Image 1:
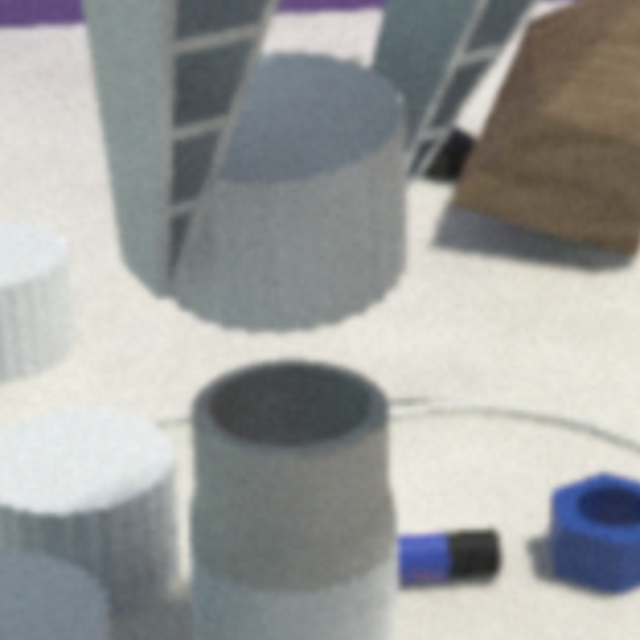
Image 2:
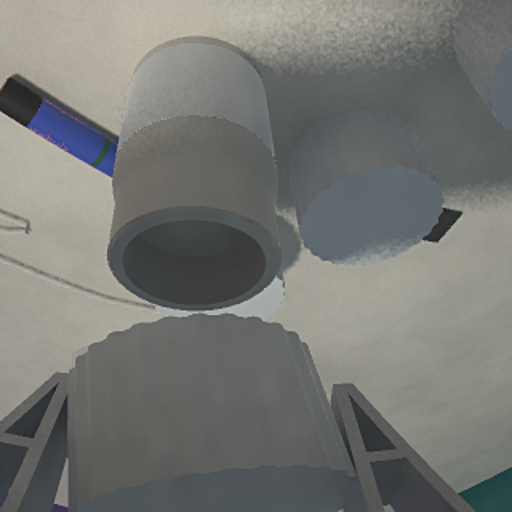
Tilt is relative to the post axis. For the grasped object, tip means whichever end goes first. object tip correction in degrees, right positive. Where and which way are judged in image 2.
7.6
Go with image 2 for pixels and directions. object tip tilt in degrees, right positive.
-7.6
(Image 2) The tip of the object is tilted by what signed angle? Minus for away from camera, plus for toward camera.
-5.1°
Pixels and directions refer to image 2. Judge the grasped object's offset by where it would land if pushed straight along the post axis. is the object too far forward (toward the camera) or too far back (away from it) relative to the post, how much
too far back, 1 mm
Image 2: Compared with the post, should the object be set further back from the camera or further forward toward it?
Further forward
